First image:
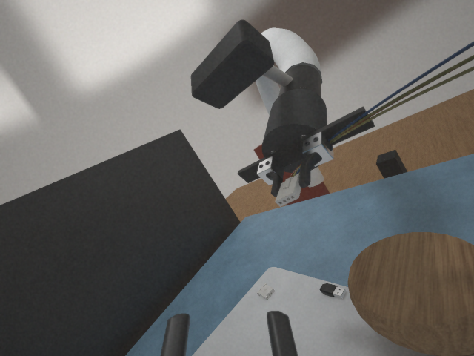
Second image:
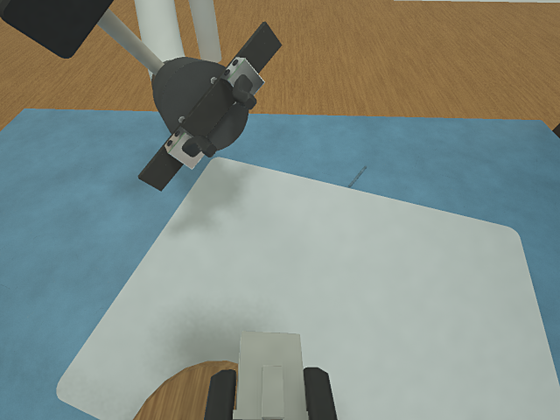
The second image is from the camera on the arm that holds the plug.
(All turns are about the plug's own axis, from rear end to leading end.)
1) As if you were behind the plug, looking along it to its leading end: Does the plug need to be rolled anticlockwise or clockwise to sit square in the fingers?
anticlockwise
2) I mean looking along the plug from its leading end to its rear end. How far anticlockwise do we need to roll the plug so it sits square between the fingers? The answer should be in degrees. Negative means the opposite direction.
-8
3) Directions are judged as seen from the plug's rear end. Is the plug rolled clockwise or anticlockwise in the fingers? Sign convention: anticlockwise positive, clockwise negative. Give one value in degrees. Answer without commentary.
-8
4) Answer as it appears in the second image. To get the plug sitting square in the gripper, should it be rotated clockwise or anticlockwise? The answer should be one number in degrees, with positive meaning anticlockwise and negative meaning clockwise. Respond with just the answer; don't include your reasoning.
+8
